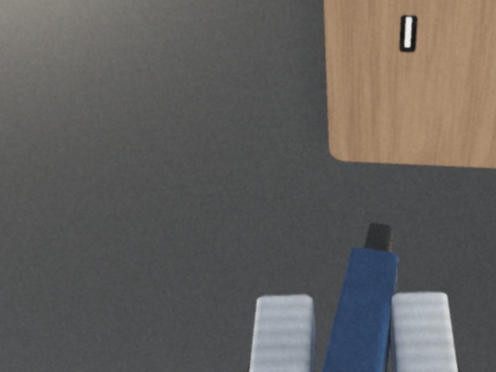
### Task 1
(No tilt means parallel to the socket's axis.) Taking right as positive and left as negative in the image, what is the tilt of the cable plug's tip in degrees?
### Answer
6°
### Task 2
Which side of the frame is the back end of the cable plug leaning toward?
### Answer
Left
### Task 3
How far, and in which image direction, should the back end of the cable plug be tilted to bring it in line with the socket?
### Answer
6° to the right
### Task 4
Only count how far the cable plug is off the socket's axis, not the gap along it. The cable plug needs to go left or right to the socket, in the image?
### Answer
Right
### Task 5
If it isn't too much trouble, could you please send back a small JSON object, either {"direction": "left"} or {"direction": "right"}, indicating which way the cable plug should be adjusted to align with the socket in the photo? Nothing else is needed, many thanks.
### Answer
{"direction": "right"}
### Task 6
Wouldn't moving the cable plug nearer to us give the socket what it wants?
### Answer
Yes
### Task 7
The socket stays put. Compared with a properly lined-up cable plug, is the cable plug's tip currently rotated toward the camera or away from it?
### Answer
The tip is rotated 8° away from the camera.
